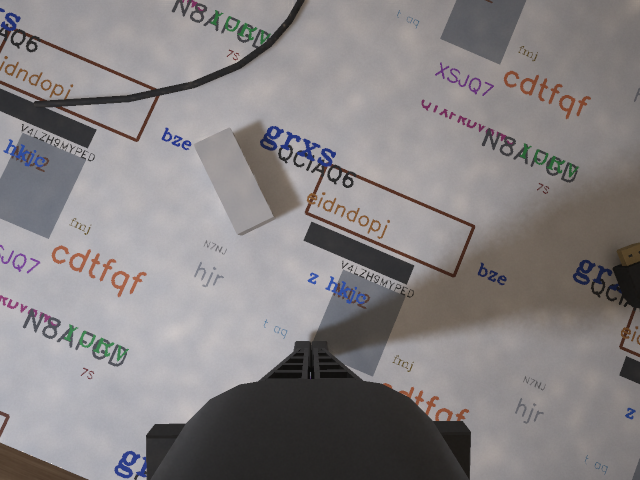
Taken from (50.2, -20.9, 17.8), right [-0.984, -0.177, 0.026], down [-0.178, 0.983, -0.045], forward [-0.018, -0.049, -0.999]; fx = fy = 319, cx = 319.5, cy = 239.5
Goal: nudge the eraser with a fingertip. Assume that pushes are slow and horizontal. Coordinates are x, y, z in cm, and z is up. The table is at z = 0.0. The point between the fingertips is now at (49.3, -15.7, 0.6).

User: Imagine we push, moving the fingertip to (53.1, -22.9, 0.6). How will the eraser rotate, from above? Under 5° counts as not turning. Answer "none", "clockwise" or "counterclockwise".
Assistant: counterclockwise

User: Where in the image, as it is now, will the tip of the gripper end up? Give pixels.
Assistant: (265, 207)

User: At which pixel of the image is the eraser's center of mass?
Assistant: (235, 182)

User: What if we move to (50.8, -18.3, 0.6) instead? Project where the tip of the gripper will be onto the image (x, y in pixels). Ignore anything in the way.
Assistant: (290, 299)
